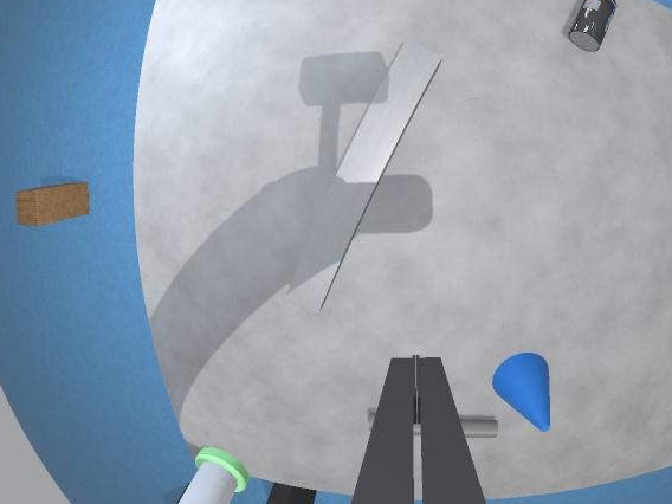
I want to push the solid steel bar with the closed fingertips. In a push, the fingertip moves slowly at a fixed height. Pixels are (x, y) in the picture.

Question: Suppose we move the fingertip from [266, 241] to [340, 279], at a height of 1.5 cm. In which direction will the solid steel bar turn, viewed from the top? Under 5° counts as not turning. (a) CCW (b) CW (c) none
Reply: a
